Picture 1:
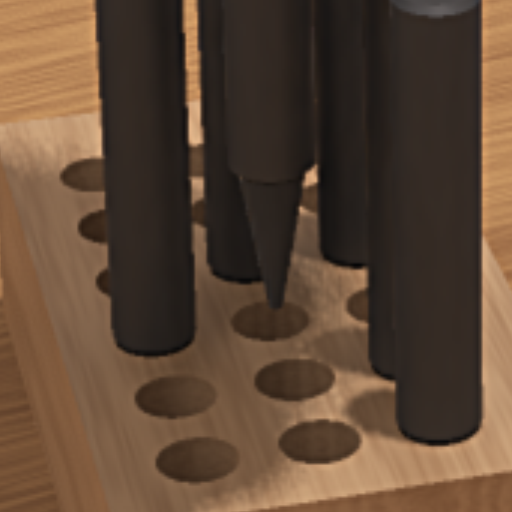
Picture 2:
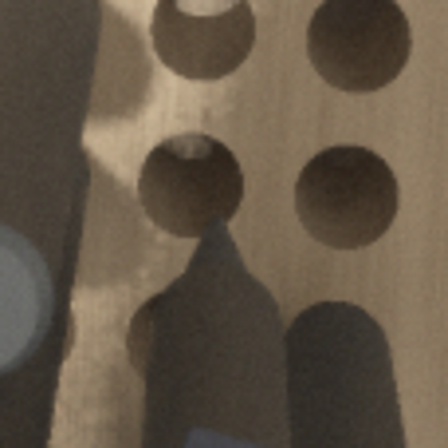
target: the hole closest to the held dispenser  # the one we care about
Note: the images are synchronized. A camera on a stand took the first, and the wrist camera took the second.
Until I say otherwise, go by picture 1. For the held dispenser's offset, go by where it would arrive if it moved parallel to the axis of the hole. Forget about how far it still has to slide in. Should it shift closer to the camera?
No
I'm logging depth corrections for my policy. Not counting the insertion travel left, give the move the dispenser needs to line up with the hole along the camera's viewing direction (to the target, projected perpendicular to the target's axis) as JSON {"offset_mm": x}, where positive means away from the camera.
{"offset_mm": 1.9}
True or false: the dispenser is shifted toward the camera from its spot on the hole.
True
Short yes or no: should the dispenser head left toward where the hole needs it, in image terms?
No
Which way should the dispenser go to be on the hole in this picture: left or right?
right
